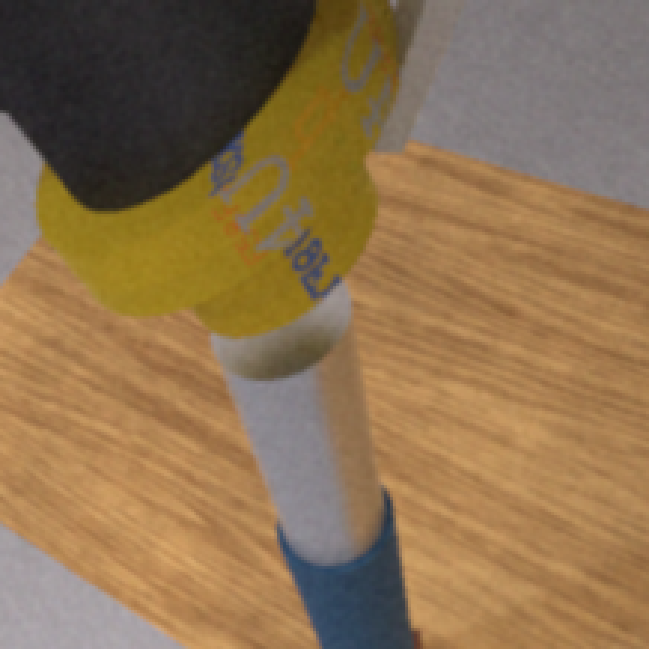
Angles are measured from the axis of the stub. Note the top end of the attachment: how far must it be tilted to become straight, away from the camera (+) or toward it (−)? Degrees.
-9°

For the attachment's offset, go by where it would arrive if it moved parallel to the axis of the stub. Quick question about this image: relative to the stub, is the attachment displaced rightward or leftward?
It's displaced rightward.

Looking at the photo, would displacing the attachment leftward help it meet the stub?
Yes

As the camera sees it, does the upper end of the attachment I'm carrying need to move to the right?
Yes

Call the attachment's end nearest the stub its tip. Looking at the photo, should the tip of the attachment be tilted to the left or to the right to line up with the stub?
To the left.

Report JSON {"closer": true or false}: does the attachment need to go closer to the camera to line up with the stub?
{"closer": false}
